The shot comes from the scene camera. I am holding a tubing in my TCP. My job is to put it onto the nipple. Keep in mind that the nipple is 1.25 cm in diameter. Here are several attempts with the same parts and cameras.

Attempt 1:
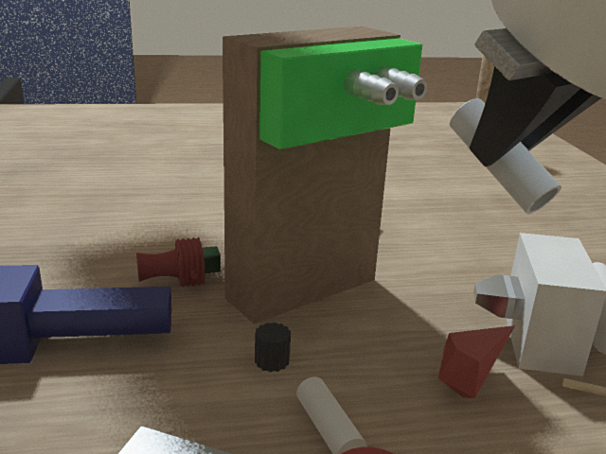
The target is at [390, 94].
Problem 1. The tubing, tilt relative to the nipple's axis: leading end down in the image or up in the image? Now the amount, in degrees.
27° up

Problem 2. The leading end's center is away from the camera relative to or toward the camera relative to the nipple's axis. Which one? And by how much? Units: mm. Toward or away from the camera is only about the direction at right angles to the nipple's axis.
0.6 mm toward

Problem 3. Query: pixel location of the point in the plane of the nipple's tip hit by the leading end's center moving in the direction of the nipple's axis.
[391, 89]

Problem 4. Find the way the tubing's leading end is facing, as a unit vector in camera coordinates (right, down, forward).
[-0.51, -0.75, 0.41]

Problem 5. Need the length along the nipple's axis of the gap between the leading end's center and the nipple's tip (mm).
43.4

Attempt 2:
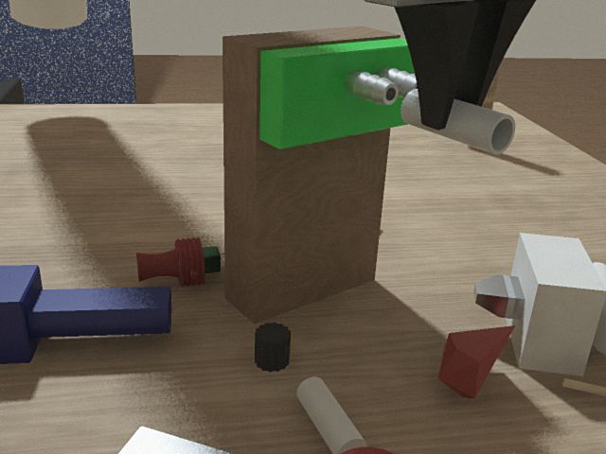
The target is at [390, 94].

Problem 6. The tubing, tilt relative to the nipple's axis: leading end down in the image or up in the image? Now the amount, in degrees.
0°

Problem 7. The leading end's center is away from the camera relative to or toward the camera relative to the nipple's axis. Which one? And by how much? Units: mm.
2.1 mm away

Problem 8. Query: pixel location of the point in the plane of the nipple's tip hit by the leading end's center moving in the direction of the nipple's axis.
[392, 99]

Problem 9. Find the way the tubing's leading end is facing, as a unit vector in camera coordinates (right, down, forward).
[-0.60, -0.36, 0.71]

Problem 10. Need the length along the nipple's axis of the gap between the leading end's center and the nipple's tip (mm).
13.7

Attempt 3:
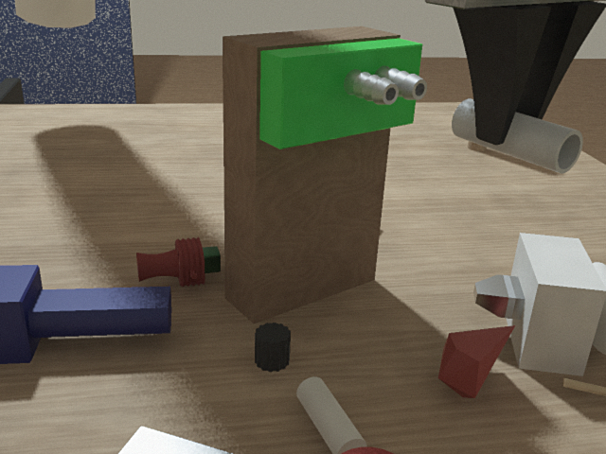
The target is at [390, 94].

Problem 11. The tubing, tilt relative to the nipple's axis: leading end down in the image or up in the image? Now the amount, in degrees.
0°

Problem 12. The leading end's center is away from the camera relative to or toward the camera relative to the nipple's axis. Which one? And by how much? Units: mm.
0.0 mm

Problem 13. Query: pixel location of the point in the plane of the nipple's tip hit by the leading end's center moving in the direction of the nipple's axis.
[390, 94]

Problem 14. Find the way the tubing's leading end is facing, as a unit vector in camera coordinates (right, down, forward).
[-0.59, -0.37, 0.71]

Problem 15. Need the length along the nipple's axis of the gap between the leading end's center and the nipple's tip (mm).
43.5

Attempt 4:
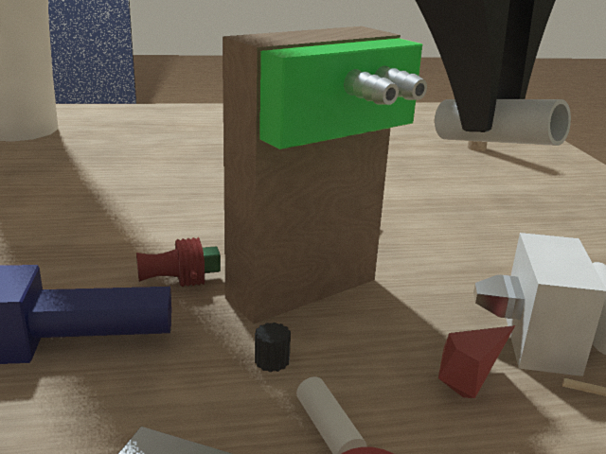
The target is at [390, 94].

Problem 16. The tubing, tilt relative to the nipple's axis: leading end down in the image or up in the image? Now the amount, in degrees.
14° down

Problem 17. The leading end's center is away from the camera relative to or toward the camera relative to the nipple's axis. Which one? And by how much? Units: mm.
7.9 mm toward

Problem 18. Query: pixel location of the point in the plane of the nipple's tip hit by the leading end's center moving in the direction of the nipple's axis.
[377, 96]

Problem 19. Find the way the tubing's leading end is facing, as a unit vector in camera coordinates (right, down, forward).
[-0.66, -0.14, 0.74]

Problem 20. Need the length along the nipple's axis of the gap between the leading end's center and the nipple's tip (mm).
41.1

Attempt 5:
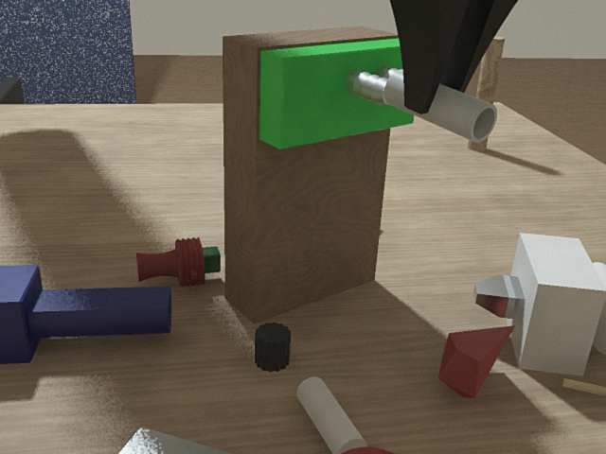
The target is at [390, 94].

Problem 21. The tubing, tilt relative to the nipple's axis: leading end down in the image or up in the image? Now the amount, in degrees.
4° up

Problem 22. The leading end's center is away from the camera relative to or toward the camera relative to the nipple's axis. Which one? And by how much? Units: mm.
5.0 mm toward

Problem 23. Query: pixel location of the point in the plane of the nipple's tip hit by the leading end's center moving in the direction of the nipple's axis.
[386, 83]

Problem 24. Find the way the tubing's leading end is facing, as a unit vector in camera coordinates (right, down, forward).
[-0.63, -0.44, 0.64]

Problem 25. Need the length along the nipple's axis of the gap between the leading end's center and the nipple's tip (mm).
6.7

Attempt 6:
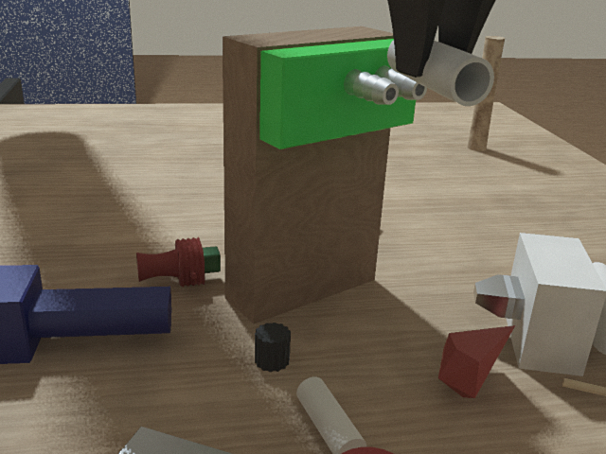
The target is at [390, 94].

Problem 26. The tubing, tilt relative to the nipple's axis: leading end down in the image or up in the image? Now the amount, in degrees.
5° up

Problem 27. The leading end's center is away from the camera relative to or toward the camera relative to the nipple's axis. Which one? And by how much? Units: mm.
29.0 mm toward

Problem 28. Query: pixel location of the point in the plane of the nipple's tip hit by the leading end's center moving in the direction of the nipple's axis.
[357, 40]

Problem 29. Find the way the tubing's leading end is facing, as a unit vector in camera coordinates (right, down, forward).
[-0.32, -0.43, 0.85]

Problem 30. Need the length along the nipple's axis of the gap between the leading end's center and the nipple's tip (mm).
28.8

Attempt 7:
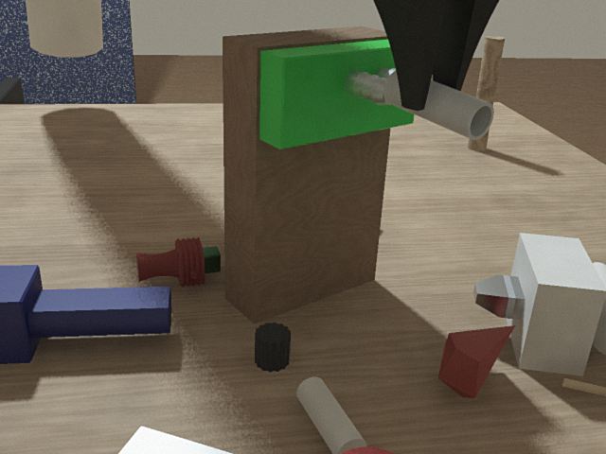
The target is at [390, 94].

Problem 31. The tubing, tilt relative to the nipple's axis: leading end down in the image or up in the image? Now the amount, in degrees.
4° up

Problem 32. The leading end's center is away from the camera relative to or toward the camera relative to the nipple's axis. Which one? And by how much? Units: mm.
1.2 mm toward

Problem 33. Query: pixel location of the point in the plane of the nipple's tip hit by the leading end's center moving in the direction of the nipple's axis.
[391, 85]

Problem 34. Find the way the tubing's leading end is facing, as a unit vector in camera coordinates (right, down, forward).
[-0.62, -0.43, 0.66]

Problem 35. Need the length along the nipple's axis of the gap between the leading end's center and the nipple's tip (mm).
2.7

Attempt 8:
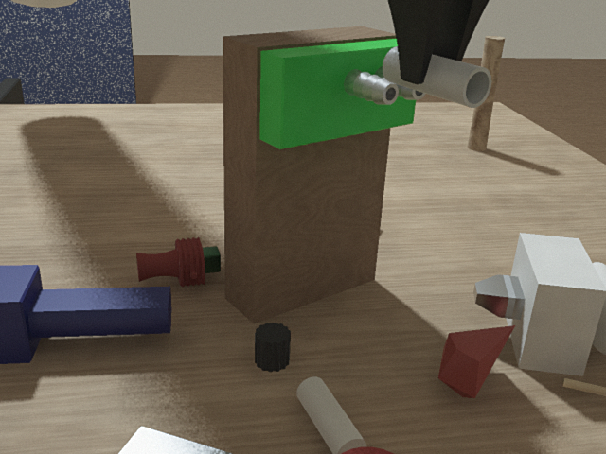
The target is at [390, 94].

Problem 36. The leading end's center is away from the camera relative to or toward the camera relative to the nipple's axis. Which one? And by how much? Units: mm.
3.2 mm toward

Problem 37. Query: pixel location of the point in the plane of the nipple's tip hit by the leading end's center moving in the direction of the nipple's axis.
[395, 64]

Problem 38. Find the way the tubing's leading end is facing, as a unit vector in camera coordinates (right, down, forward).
[-0.56, -0.38, 0.74]

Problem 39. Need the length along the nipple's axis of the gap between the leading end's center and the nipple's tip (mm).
0.4
